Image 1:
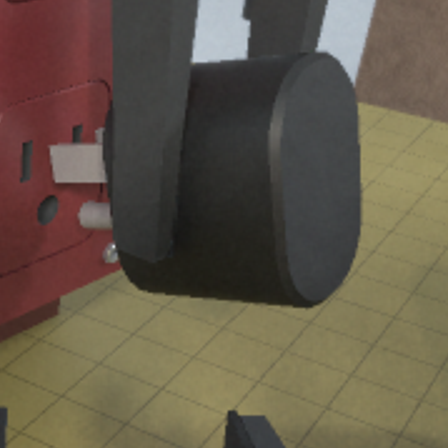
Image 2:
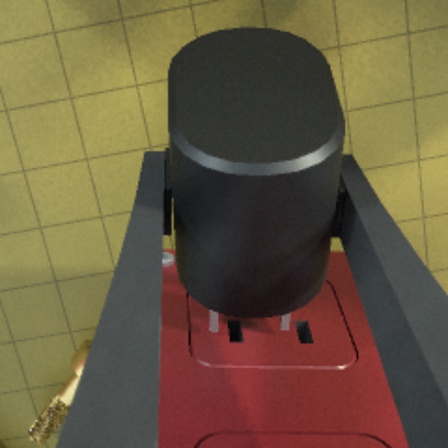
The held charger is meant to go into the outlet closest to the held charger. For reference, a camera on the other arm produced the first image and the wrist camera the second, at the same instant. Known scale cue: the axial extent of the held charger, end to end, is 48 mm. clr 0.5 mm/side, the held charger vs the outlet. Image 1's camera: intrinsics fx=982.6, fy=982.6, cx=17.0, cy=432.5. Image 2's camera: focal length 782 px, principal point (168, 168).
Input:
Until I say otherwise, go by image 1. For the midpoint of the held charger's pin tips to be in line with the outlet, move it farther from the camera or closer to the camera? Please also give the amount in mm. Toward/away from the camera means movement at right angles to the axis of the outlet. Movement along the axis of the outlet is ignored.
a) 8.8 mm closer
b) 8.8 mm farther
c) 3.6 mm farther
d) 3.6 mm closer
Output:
d
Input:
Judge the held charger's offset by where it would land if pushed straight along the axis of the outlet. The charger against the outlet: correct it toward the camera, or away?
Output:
toward the camera
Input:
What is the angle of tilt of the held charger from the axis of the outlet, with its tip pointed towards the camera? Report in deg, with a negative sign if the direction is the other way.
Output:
-7
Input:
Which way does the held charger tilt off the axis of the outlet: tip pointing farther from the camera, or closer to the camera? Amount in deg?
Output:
Farther, 7°
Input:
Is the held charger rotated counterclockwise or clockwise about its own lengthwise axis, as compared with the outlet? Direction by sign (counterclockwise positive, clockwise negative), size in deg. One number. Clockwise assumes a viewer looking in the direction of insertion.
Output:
0
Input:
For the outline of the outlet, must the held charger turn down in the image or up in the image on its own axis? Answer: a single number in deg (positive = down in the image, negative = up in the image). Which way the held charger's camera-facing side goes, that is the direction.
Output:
0
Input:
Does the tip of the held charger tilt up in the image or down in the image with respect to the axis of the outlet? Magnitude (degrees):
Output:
Down, 17°
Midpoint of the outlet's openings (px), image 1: (50, 180)
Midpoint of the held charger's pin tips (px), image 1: (80, 183)
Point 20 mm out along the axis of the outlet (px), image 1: (132, 218)
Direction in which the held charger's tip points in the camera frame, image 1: [-0.71, -0.18, 0.68]
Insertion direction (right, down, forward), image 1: [-0.69, -0.47, 0.55]
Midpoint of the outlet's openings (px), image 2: (266, 316)
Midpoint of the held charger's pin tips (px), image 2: (246, 297)
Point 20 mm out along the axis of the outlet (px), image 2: (273, 222)
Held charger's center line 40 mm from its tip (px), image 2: (251, 130)
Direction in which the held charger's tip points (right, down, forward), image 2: [0.05, 0.76, 0.65]
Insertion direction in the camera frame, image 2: [-0.01, 0.93, 0.38]
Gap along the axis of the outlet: 4.0 mm
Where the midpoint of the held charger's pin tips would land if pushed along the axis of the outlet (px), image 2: (245, 315)
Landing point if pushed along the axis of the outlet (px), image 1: (65, 176)
